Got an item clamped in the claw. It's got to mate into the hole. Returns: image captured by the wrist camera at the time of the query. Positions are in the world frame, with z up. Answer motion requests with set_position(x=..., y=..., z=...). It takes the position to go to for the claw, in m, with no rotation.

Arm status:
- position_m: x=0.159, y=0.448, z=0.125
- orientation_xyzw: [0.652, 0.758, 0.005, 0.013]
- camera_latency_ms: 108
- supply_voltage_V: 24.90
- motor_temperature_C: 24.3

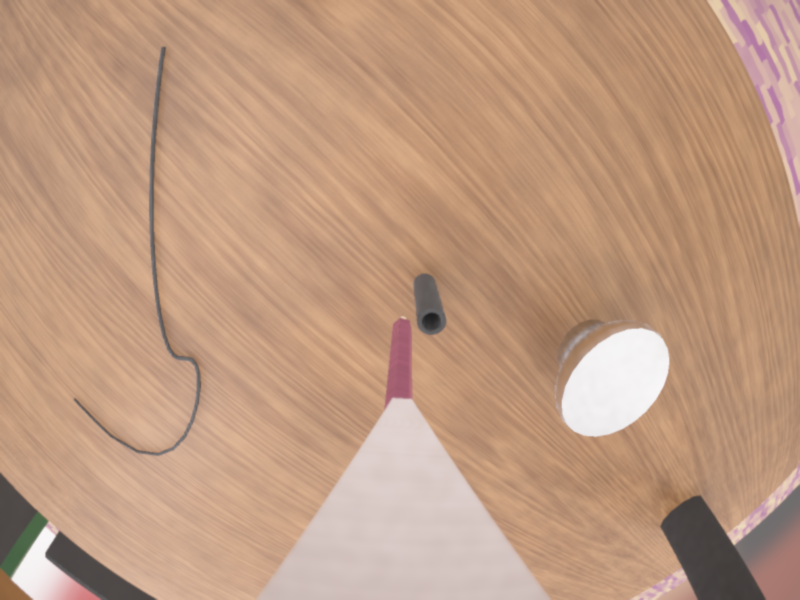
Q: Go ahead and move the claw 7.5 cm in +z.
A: set_position(x=0.159, y=0.448, z=0.200)
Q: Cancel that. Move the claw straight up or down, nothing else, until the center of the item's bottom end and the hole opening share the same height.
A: set_position(x=0.159, y=0.448, z=0.125)
